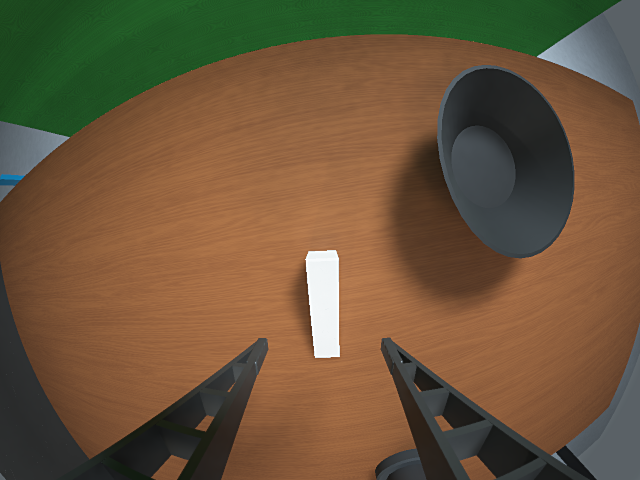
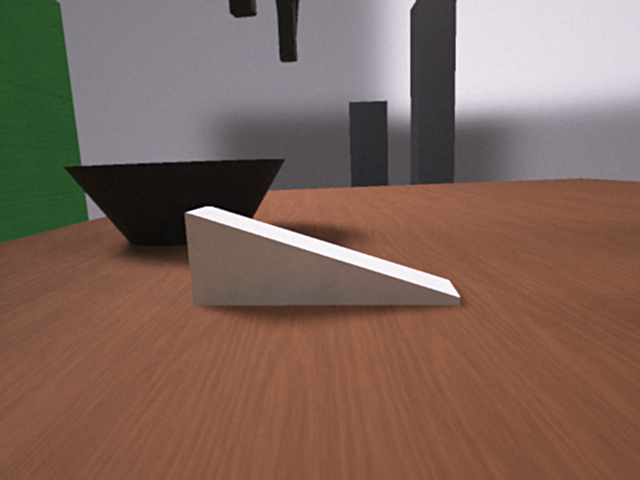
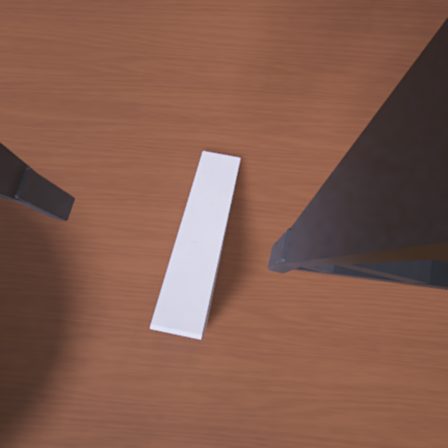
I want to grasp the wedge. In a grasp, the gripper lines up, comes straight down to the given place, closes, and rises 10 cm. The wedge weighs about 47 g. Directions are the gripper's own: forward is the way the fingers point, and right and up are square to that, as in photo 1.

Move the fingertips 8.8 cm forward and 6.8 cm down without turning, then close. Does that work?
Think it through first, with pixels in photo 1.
Open fingertips: (293, 361) and (356, 361)
Their height above the table: 1.4 cm
Way in: clear.
Between the pads: nothing. They close 1.0 cm short of it.
Answer: No
